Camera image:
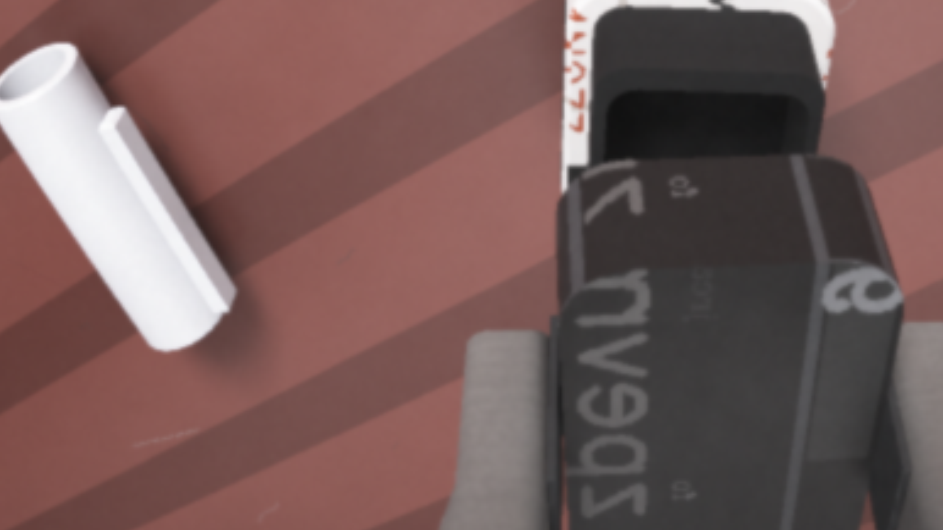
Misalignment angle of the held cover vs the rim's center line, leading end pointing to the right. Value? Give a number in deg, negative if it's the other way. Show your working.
Leading end at (706, 347)
10 mm back along its center line: (718, 425)
If it were straight, that would be at (714, 426)
The difference has a component of 4.0 px to the right
At about 10.98 px/mm, that's 4.0 / 10.98 = 0.4 mm
Its back end leans asin(0.4 / 10) = 2° that way, so its leading end points to the left
Answer: -2

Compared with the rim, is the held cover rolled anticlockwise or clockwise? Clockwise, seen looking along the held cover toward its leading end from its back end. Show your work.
Across its leading end, its midline runs from (561, 353) to (849, 340)
Matched to the rim, that would run from (561, 348) to (848, 345)
So it's rolled about 3° anticlockwise
Answer: anticlockwise

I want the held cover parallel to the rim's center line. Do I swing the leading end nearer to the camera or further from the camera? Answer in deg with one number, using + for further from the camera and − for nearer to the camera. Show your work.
Leading end at (706, 347)
10 mm back along its center line: (718, 425)
If it were straight, that would be at (714, 426)
The difference has a component of 0.7 px nearer to the camera
At about 7.08 px/mm, that's 0.7 / 7.08 = 0.1 mm
Its back end leans asin(0.1 / 10) = 1° that way, so its leading end points further from the camera
Answer: -1

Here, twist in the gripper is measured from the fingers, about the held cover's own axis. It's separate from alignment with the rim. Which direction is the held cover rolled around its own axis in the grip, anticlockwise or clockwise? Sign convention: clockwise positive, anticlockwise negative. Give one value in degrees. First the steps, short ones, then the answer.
Across its leading end, its midline runs from (561, 353) to (849, 340)
Square in the fingers, that would run from (561, 353) to (849, 340)
So it's rolled about 0°
Answer: 0

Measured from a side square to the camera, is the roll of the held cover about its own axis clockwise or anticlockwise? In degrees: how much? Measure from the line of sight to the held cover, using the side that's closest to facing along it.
clockwise, 8°

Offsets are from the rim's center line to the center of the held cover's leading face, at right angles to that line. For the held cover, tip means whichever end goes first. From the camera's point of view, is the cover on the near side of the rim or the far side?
The far side.

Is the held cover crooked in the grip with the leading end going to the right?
no

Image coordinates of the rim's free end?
(695, 233)

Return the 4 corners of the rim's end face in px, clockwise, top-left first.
(593, 67), (830, 74), (777, 369), (581, 366)

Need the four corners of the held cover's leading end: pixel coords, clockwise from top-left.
(552, 161), (878, 150), (824, 489), (568, 502)

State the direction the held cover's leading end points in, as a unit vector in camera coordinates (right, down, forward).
[-0.04, -0.65, 0.76]

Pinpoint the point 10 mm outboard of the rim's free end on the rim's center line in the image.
(702, 300)

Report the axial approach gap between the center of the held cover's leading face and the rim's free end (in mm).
14.6 mm

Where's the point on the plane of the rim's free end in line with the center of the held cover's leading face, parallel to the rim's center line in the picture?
(697, 246)

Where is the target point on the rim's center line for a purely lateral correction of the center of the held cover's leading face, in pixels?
(705, 334)
